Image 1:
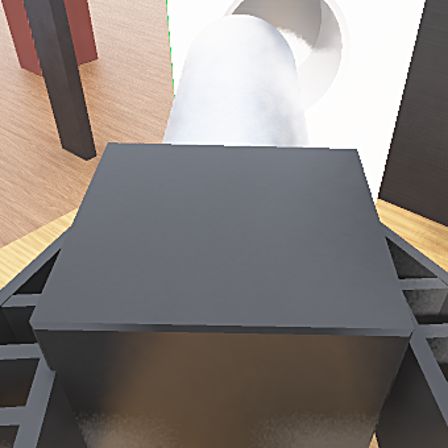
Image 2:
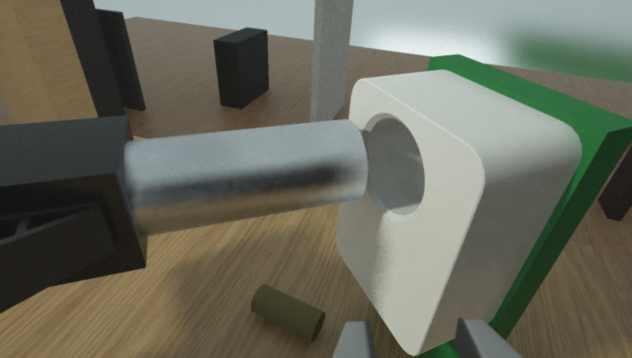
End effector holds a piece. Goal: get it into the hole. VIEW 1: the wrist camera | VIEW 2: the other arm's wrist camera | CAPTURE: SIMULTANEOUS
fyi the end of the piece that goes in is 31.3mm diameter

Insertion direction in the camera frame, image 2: [0.91, -0.20, 0.35]
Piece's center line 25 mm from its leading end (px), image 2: (291, 168)
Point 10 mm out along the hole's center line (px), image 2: (364, 173)
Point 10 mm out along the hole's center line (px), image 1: (286, 72)
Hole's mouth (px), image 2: (387, 168)
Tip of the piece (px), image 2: (353, 159)

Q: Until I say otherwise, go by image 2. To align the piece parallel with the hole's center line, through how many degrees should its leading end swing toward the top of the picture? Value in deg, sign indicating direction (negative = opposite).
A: 4

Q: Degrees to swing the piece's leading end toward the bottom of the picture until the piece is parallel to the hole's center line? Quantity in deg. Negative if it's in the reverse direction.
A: -4

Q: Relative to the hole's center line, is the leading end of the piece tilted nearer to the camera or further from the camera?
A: Nearer

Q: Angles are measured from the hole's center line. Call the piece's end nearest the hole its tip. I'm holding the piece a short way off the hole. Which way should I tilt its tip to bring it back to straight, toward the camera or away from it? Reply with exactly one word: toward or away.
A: away

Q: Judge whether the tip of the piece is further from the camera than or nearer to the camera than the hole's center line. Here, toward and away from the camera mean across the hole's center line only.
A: Further

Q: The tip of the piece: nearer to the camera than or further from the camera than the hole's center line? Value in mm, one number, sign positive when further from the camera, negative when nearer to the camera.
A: 11.1
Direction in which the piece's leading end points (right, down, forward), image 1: [0.00, -0.71, 0.70]
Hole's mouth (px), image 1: (281, 59)

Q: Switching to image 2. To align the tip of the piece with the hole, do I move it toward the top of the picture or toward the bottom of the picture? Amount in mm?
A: 6.0 mm down

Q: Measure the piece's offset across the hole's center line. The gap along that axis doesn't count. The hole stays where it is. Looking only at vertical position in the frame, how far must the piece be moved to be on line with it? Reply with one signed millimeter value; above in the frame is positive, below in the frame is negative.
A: -6.0 mm
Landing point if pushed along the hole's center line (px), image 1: (238, 66)
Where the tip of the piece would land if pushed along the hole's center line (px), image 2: (369, 156)
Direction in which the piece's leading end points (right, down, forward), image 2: [0.95, -0.14, 0.29]
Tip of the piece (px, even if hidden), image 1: (240, 76)

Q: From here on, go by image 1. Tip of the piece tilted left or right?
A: Right

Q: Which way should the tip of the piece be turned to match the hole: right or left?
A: Left
